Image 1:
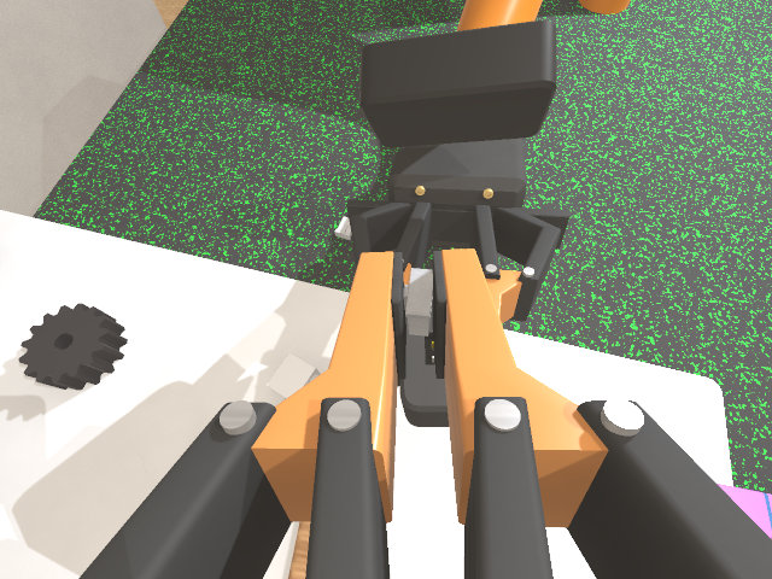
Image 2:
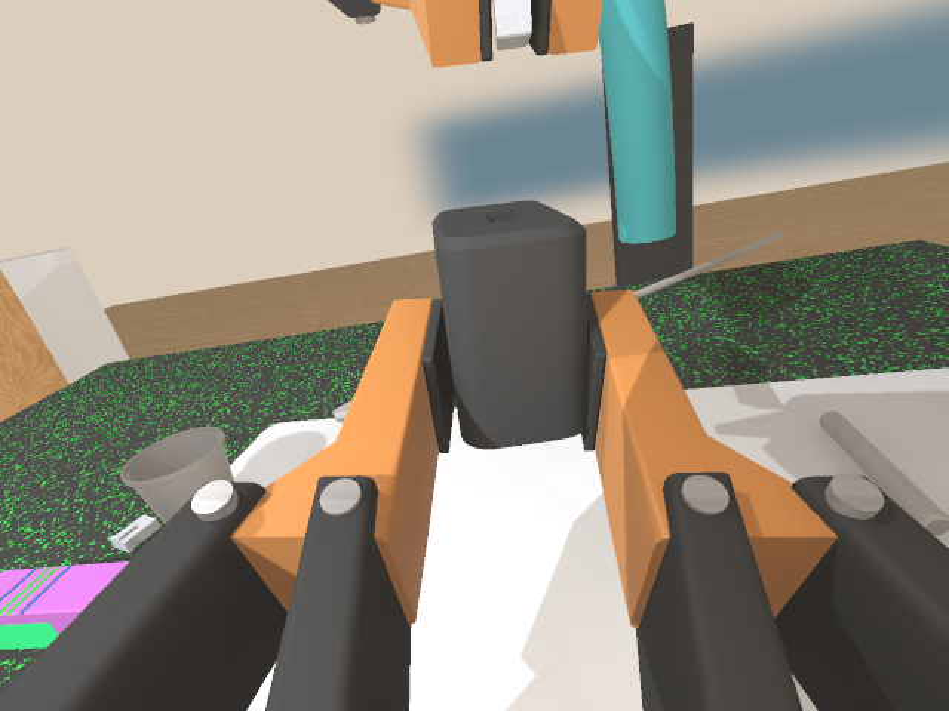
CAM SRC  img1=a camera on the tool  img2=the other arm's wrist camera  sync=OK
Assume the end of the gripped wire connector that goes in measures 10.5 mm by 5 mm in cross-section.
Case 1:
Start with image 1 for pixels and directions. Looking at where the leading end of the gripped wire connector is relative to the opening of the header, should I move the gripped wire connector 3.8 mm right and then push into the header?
No. Turn the gripped wire connector 8 degrees counterclockwise, as seen from its rear end. Then make that move, and push it straight in.
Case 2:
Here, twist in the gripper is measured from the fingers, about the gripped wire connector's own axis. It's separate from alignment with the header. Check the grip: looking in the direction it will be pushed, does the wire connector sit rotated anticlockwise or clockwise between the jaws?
It sits rotated clockwise between the jaws.
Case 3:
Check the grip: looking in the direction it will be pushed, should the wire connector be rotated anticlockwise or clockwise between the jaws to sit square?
It should be rotated anticlockwise between the jaws.
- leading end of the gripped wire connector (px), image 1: [420, 317]
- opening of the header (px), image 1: [433, 348]
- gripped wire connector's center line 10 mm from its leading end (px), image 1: [420, 301]
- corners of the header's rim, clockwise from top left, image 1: [424, 332], [440, 332], [442, 364], [425, 364]
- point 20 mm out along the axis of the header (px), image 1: [434, 325]
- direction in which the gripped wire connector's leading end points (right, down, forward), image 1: [0.09, 0.45, 0.89]
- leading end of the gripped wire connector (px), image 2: [513, 43]
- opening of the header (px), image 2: [502, 215]
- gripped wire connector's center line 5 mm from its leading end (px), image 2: [510, 3]
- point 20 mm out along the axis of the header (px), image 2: [491, 86]
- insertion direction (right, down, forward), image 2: [0.10, 0.91, 0.41]
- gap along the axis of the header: 25.4 mm
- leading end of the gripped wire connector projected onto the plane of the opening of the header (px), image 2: [523, 213]
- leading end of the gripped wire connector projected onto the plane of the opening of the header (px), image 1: [421, 347]
